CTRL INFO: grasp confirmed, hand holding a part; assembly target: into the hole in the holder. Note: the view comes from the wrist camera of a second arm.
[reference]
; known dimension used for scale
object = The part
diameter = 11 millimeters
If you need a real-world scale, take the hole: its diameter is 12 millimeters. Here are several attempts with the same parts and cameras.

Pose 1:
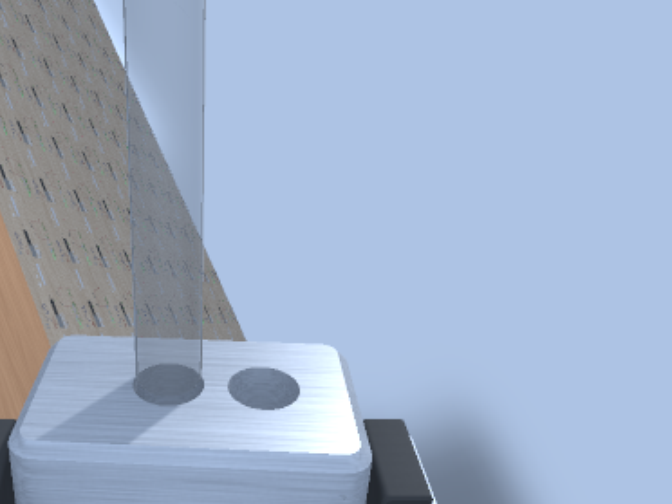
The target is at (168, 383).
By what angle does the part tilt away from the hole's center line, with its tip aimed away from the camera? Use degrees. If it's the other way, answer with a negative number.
-1

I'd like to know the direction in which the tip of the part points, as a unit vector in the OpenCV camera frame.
[0.00, 0.92, 0.40]

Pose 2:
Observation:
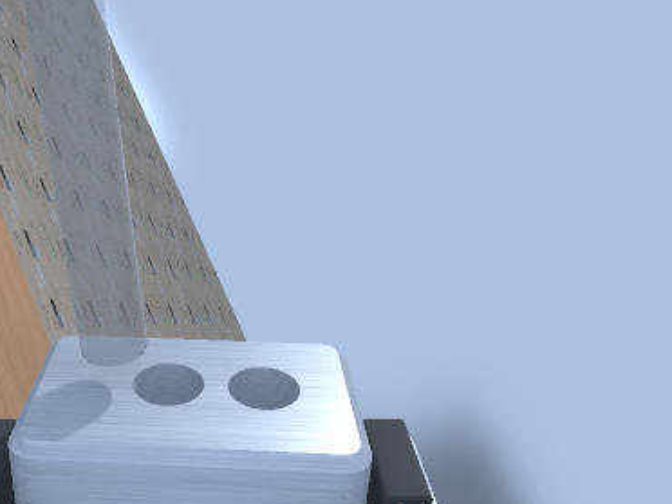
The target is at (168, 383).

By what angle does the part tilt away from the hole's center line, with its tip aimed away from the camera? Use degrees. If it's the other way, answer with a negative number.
-5

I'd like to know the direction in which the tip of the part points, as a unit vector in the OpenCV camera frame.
[0.09, 0.94, 0.34]

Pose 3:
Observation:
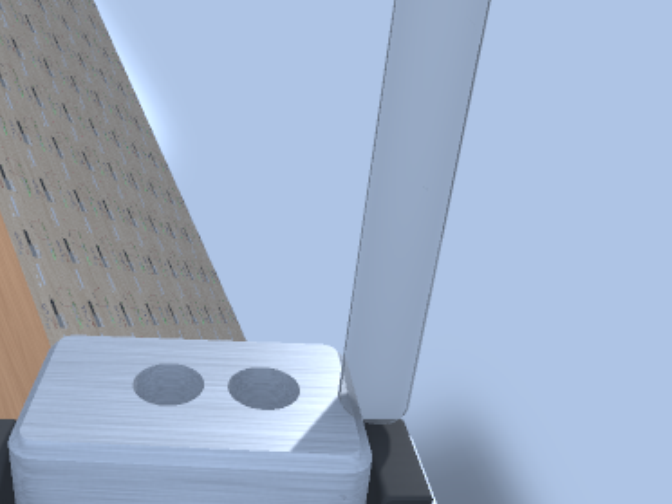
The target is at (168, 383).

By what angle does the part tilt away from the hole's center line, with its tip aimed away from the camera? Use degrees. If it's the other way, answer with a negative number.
2

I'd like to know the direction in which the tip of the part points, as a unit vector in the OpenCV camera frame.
[-0.02, 0.90, 0.45]

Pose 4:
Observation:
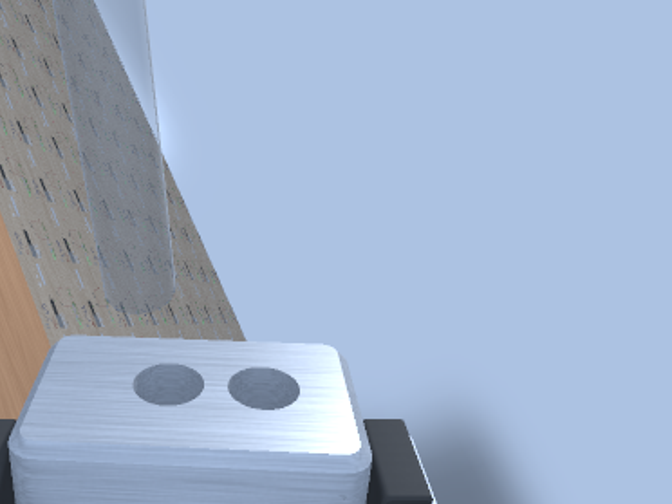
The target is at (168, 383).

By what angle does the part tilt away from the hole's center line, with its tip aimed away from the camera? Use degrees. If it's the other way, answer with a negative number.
9

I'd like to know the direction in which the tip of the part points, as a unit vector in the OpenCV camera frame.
[0.08, 0.84, 0.54]

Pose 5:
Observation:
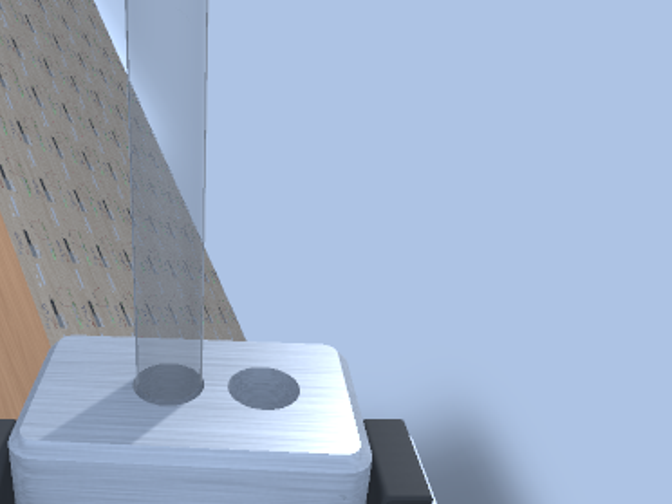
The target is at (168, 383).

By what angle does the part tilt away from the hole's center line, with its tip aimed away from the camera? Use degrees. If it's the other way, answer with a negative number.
0

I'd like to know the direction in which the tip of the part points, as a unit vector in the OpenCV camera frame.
[-0.01, 0.91, 0.41]

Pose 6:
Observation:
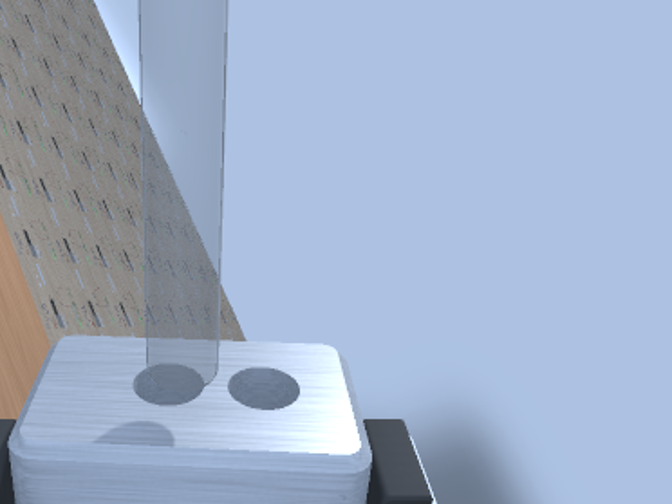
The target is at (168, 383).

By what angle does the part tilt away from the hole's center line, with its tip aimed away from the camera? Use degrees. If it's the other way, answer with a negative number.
0

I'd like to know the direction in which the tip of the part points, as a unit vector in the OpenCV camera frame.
[-0.01, 0.91, 0.41]
